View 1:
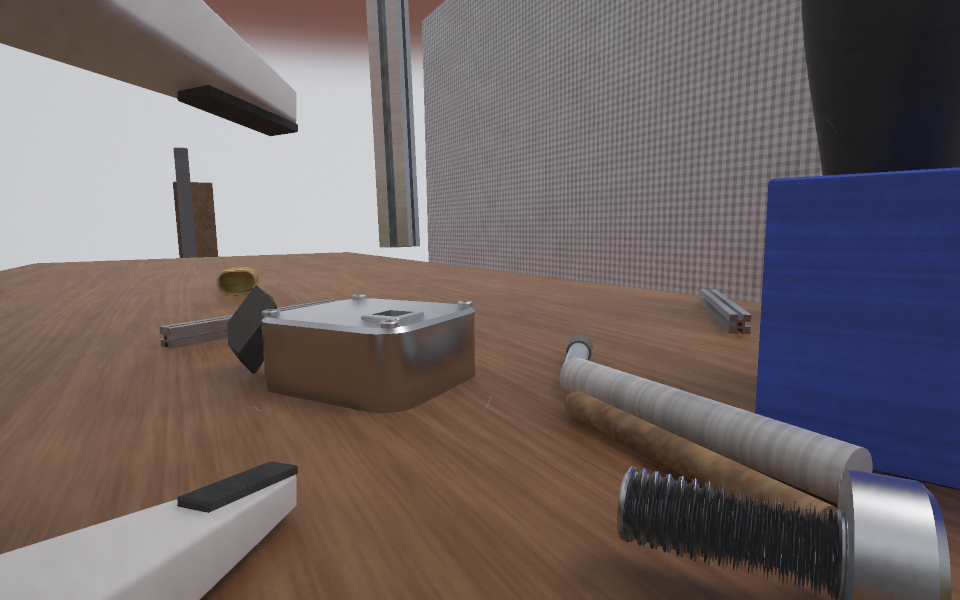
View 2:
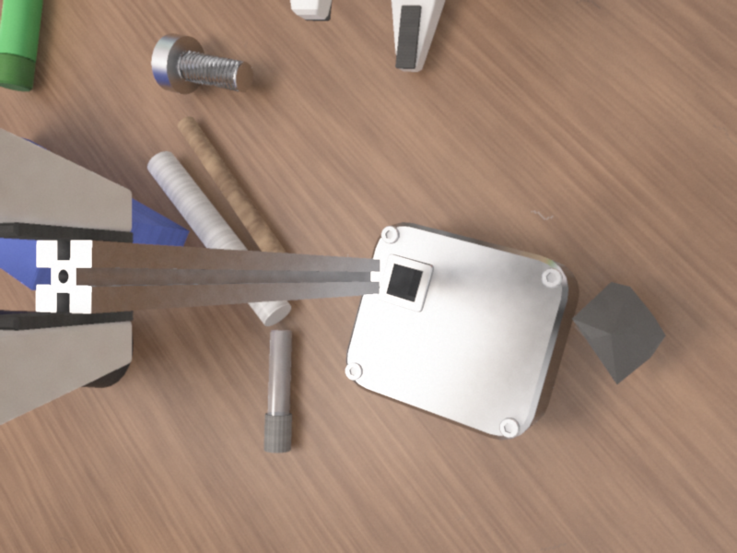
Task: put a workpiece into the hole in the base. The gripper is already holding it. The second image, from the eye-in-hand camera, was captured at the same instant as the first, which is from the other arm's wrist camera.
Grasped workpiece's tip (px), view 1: [400, 246]
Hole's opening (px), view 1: [392, 313]
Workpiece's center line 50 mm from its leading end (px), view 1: [392, 89]
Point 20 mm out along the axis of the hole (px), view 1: [390, 253]
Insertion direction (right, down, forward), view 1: [0.01, 0.99, 0.13]
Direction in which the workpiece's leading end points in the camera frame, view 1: [0.04, 1.00, 0.08]
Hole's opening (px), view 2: [404, 282]
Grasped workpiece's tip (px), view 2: [364, 276]
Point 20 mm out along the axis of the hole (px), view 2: [379, 280]
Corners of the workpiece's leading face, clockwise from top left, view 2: [348, 259], [380, 259], [379, 294], [347, 293]
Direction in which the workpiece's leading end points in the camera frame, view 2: [0.38, 0.00, 0.93]
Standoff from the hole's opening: 0.022 m
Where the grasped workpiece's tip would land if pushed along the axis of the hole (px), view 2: [392, 279]
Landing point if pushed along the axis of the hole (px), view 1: [402, 314]
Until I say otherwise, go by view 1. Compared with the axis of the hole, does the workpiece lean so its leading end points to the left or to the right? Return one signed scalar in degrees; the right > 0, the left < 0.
1
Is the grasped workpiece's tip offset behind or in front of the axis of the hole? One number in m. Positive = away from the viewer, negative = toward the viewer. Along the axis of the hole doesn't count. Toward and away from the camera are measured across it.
-0.002
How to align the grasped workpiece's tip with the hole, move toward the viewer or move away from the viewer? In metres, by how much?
Away, 0.002 m
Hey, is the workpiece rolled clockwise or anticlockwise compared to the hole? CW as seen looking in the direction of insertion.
Anticlockwise
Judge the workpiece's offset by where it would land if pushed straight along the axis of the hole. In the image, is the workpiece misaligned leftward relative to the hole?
No
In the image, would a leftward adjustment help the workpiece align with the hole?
Yes
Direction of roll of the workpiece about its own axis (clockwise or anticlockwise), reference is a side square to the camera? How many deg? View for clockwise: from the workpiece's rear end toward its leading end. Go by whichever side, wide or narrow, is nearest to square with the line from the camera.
Clockwise, 23°
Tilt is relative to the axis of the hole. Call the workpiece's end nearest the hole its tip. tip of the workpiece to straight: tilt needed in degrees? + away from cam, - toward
+3°
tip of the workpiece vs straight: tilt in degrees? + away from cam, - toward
-3°
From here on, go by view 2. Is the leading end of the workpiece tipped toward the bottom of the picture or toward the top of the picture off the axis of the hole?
Up
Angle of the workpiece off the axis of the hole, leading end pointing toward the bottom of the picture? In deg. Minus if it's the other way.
-2
